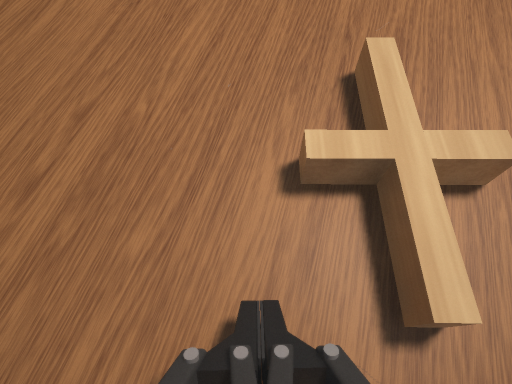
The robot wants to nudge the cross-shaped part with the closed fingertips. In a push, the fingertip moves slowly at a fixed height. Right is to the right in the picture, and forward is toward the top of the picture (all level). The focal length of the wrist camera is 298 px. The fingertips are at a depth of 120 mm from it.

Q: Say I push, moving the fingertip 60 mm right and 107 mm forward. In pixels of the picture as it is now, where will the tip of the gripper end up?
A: (364, 114)

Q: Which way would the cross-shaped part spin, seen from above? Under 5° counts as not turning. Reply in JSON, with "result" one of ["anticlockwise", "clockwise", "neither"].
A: {"result": "clockwise"}

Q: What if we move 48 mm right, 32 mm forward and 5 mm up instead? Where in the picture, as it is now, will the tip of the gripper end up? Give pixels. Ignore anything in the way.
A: (369, 240)
